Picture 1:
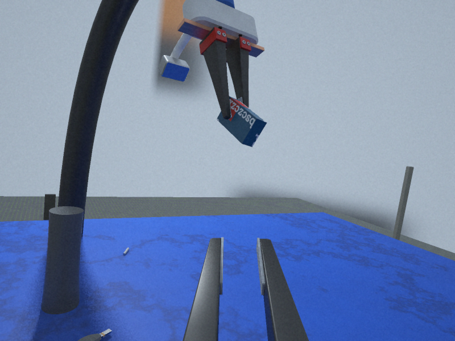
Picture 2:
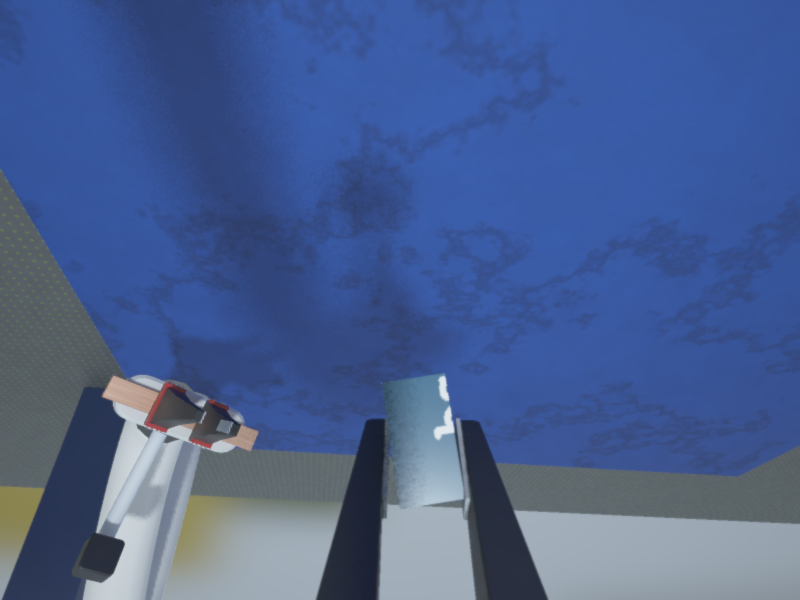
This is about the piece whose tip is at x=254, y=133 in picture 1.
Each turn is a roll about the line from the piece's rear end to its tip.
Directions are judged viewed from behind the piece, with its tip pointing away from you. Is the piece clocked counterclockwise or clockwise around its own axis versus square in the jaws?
counterclockwise

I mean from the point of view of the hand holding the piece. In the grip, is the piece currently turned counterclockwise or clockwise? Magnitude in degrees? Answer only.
counterclockwise, 9°

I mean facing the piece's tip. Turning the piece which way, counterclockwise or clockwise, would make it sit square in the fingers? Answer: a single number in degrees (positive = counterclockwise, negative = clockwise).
9
